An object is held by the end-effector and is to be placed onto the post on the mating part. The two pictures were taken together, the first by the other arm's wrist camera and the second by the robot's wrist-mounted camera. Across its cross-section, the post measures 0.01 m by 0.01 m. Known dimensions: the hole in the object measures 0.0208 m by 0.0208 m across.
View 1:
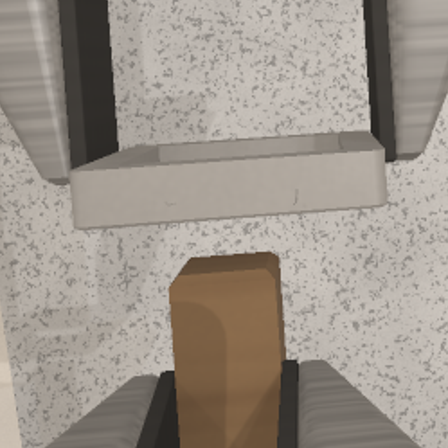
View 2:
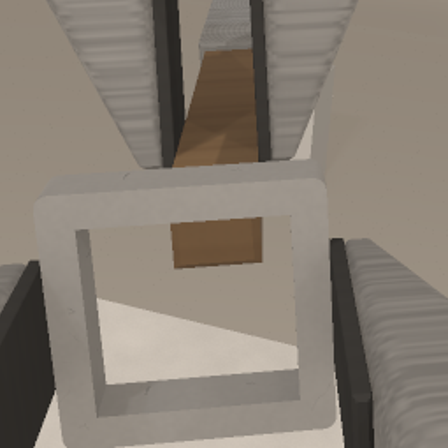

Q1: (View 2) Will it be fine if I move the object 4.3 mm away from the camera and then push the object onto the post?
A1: No. That move goes the wrong way. Move the object 4.3 mm toward the camera. Then push it straight on.
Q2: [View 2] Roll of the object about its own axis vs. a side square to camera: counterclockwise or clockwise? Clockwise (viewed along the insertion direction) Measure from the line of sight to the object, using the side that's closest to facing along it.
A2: Counterclockwise
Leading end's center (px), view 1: [245, 197]
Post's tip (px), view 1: [226, 262]
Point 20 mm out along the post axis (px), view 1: [212, 64]
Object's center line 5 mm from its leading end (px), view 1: [241, 150]
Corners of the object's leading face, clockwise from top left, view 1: [69, 231], [136, 189], [370, 172], [389, 207]
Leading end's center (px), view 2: [196, 290]
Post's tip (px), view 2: [214, 229]
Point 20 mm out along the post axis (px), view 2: [201, 332]
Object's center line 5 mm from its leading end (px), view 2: [191, 316]
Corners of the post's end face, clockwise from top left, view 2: [174, 197], [249, 192], [254, 259], [180, 265]
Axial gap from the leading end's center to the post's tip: 6.0 mm
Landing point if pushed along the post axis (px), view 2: [200, 262]
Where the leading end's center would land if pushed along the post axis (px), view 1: [248, 253]
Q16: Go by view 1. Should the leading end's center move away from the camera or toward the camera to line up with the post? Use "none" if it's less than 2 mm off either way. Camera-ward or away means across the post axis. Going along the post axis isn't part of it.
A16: Toward
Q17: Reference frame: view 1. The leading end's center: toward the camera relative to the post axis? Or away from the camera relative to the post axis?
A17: Away
